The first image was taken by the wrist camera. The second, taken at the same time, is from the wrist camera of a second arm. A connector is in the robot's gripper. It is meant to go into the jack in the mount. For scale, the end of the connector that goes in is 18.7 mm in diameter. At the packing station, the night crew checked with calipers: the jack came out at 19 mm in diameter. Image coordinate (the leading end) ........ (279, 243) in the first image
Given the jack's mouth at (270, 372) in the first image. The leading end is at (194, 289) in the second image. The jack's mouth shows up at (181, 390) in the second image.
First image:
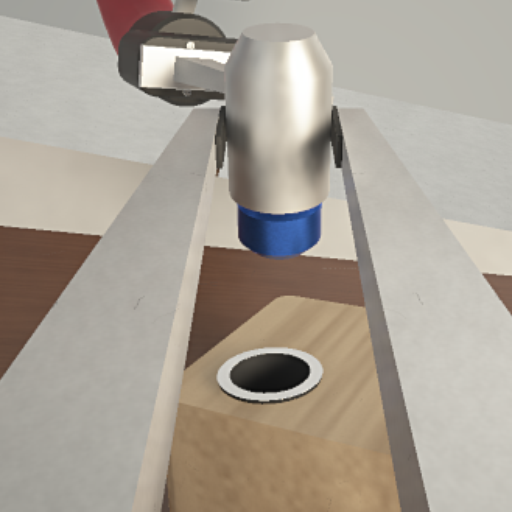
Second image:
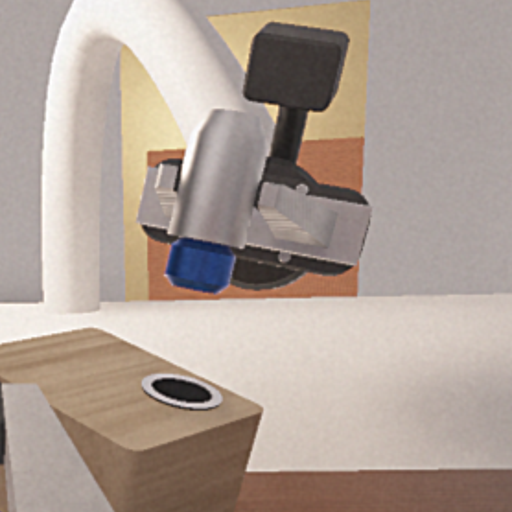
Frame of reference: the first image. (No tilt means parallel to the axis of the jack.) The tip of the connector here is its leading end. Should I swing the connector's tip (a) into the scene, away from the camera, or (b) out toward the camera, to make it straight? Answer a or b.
b
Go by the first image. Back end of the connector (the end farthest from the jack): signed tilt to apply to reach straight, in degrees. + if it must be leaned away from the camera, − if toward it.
14°
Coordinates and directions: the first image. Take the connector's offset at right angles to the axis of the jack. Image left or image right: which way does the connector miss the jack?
Image right
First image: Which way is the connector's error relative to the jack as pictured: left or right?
Right
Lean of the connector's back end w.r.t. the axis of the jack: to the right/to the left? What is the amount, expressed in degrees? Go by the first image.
1° right
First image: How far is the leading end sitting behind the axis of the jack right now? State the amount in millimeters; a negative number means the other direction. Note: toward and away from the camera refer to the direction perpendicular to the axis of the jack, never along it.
0.6
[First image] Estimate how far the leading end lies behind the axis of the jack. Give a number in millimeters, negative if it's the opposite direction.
0.6
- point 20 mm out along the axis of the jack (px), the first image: (266, 292)
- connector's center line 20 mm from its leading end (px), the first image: (279, 164)
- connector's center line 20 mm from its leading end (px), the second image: (210, 219)
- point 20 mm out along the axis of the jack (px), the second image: (196, 328)
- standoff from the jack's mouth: 31.2 mm
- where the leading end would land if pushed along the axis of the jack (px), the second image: (170, 388)
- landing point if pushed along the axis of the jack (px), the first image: (284, 369)
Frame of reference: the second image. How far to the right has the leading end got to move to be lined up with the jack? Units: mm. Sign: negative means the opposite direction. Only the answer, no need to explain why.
3.4
